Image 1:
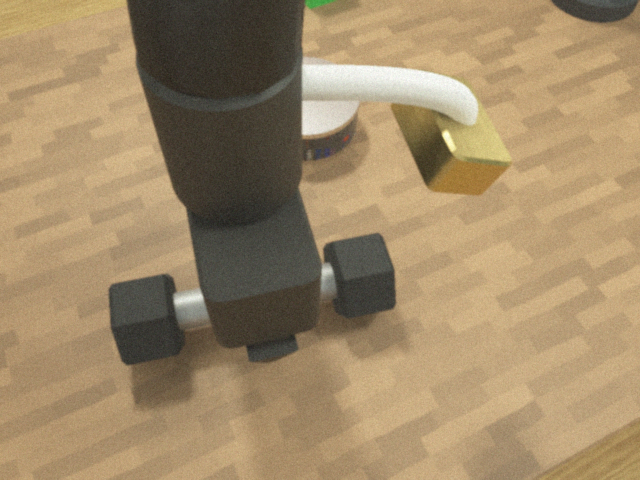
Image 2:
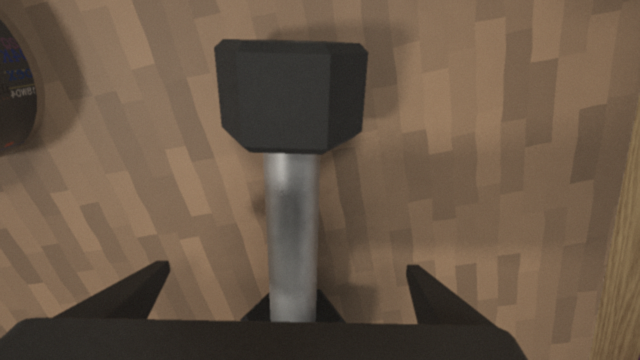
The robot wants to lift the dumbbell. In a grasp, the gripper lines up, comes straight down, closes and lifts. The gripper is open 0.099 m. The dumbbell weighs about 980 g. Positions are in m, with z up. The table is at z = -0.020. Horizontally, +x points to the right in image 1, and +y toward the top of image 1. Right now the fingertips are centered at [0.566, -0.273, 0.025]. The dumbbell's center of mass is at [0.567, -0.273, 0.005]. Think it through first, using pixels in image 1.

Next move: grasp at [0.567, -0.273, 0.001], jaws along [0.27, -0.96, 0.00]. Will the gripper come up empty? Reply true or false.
Open fingertips: [242, 235] and [274, 369]
Their height above the table: 0.021 m
Way in: clear.
The fingers overlap it by 0.016 m from their tips.
Width at the pads: 0.023 m
Once gripped, the pads press on it head-on.
Weight: about 980 g
Center of mass: [256, 295], 0.000 m horizontally from the middle of where it's gripped
The pads can hold that.
Answer: false
